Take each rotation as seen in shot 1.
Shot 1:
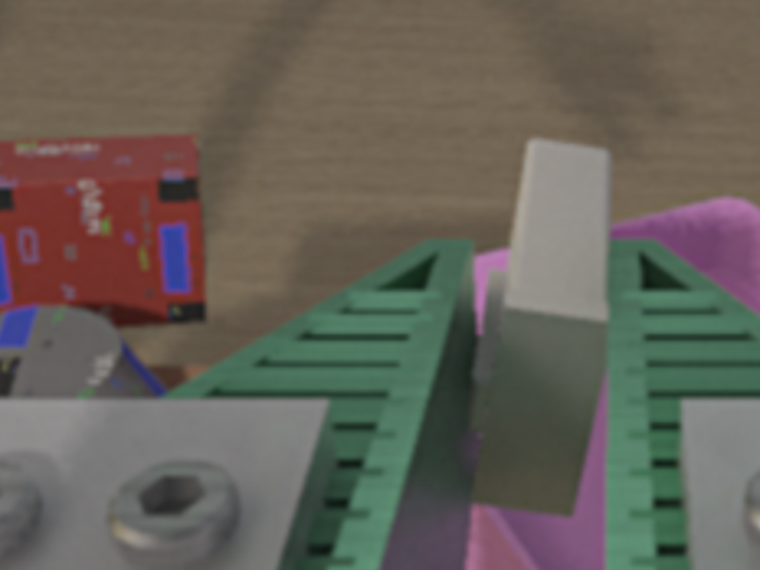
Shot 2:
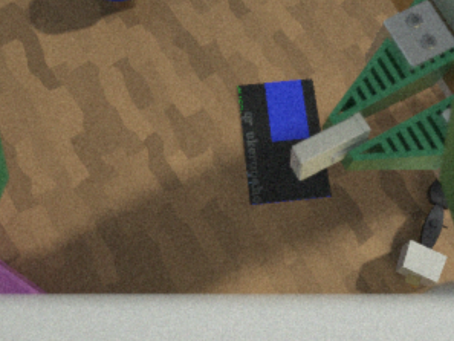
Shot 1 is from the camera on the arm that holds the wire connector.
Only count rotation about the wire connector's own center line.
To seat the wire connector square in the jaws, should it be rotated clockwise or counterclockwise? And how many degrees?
Counterclockwise, 10°
